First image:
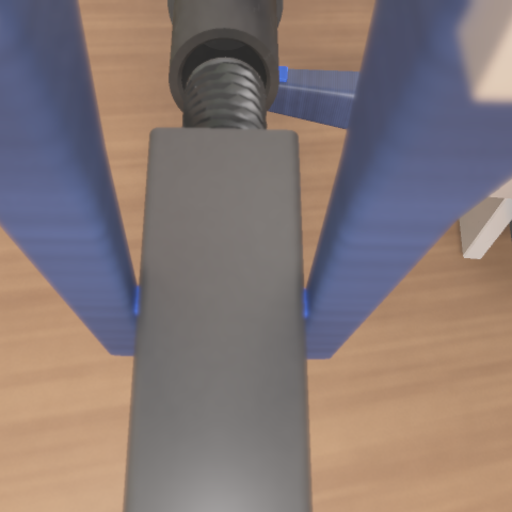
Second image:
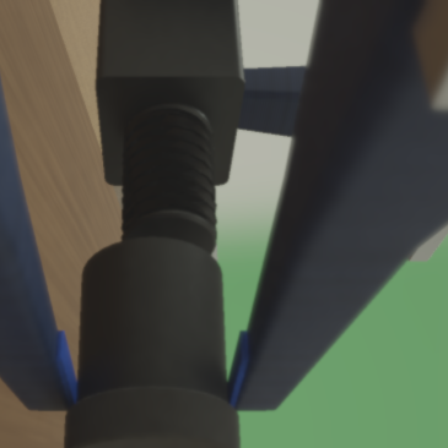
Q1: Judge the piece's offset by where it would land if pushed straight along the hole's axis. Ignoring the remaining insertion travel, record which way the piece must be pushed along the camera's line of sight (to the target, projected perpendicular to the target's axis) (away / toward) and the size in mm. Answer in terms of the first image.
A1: Away, 2.8 mm
